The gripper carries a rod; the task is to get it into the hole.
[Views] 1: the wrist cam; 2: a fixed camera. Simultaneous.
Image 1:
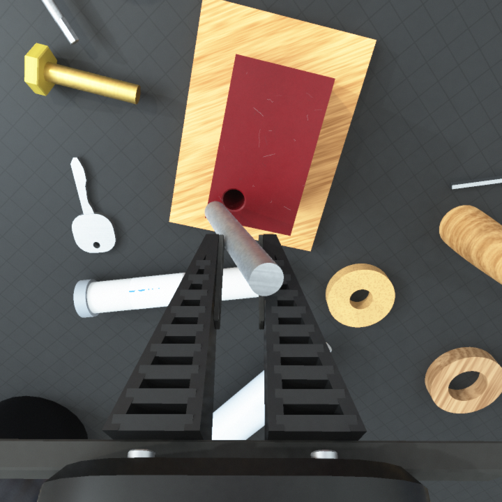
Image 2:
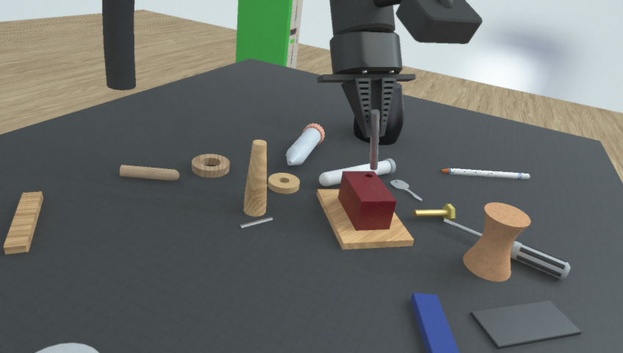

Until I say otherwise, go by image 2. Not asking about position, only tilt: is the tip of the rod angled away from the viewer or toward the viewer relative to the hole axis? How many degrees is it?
13° away
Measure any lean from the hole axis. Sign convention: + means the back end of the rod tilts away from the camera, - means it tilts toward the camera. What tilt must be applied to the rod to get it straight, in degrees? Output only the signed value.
+13
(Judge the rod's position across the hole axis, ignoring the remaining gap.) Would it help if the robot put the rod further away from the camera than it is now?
No
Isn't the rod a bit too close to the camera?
No
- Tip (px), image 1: [215, 211]
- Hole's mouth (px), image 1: [233, 200]
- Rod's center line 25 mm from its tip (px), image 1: [227, 227]
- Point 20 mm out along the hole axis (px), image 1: [231, 215]
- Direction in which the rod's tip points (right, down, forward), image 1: [-0.25, -0.32, 0.91]
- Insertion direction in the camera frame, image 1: [0.00, -0.41, 0.91]
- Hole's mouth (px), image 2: [368, 175]
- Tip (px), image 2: [373, 167]
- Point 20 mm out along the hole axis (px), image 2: [371, 159]
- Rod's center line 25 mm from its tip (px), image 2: [374, 150]
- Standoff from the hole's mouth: 7.1 mm
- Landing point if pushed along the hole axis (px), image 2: [372, 173]
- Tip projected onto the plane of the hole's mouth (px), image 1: [216, 206]
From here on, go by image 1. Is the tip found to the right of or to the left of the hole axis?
Left
